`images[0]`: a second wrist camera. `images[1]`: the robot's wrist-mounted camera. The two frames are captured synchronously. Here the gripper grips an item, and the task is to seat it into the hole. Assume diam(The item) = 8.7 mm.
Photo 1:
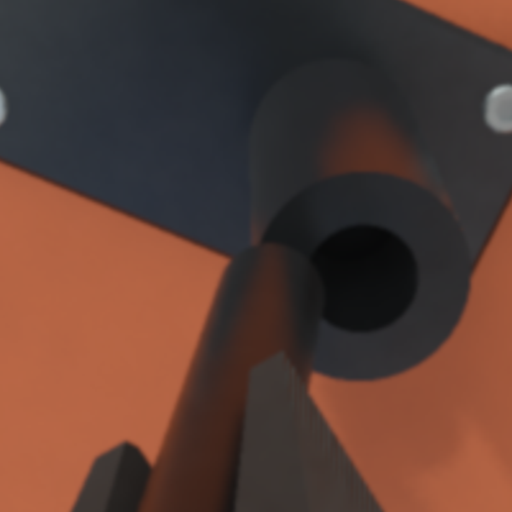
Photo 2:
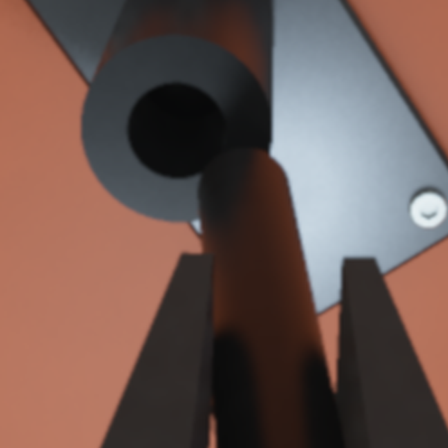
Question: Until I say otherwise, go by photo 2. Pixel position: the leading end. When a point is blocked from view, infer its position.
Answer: [243, 186]

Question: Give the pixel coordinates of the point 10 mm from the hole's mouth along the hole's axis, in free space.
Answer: [170, 164]

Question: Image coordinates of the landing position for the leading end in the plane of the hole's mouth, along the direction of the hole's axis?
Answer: [244, 174]

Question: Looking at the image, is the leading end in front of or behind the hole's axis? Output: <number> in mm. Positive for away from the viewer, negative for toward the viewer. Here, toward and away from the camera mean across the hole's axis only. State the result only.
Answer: 3.3

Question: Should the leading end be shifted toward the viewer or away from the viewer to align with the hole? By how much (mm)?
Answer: Toward, 3.3 mm

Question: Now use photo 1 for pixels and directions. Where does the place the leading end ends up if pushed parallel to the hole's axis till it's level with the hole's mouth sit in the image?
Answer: [270, 277]

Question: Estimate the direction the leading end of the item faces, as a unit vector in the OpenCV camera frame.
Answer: [0.09, -0.43, 0.90]

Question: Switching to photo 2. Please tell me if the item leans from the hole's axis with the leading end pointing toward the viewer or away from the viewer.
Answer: Toward

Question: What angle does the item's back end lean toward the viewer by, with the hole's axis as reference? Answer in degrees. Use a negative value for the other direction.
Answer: -3

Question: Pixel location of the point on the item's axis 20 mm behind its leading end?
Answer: [256, 280]

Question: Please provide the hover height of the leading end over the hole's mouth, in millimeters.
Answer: 3.7 mm

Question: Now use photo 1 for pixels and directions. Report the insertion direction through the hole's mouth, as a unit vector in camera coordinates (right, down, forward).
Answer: [0.00, -0.44, 0.90]

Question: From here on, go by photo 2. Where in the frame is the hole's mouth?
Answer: [176, 131]

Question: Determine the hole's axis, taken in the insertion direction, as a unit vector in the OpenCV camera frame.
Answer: [0.00, -0.44, 0.90]

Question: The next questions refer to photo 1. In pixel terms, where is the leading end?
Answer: [271, 291]

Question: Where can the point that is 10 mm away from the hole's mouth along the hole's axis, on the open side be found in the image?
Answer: [370, 319]

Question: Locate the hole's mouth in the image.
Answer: [362, 279]

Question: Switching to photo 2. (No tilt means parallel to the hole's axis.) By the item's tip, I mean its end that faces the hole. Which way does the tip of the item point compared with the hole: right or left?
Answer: Left

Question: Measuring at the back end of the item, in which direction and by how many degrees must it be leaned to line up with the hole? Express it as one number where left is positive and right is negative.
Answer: +5°
